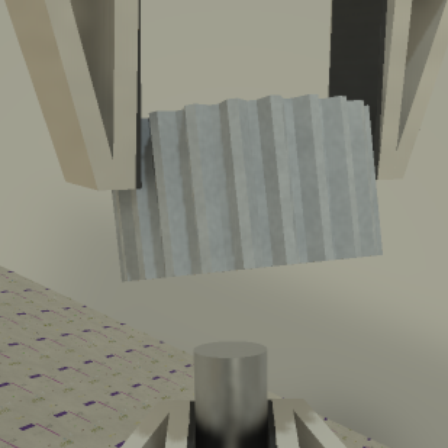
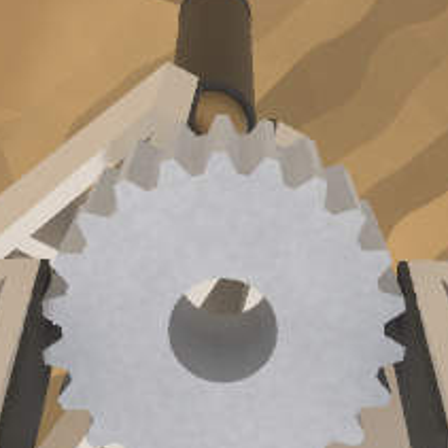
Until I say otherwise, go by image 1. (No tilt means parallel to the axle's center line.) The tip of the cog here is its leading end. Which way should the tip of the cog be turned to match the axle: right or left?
Left
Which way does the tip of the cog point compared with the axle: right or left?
Right
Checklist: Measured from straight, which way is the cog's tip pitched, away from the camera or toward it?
The tip is pitched 8.0° toward the camera.
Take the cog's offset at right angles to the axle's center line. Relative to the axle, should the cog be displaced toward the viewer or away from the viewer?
Away from the viewer
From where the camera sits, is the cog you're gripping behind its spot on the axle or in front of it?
In front
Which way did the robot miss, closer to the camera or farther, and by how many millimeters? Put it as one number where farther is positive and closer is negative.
-1.1 mm
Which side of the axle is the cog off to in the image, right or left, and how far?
Right, 2.8 mm
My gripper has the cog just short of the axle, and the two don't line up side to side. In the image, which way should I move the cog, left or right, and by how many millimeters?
Left, 2.8 mm
